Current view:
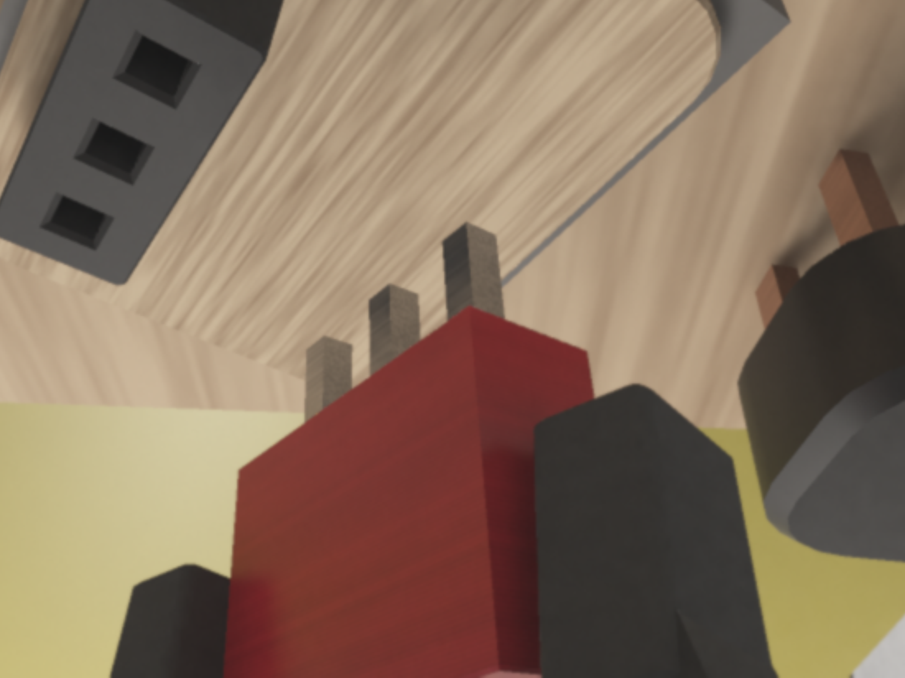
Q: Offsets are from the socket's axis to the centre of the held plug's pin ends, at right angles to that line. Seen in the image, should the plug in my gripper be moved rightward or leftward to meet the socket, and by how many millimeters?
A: Leftward, 30.2 mm
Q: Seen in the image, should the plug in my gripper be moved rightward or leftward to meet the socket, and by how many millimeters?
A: Leftward, 30.2 mm
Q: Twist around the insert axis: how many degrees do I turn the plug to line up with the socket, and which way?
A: 4°, counterclockwise
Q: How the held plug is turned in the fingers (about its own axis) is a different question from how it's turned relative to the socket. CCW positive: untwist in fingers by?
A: -11°
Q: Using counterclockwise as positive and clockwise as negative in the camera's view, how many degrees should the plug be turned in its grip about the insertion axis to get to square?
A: -11°
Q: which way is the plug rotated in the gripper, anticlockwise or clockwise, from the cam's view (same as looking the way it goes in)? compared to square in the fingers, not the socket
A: anticlockwise
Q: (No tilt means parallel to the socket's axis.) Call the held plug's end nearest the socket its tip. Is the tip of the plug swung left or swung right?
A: It's swung left.
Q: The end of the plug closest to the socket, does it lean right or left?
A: It leans left.
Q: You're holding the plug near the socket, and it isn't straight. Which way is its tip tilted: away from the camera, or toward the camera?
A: toward
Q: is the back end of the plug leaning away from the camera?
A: yes
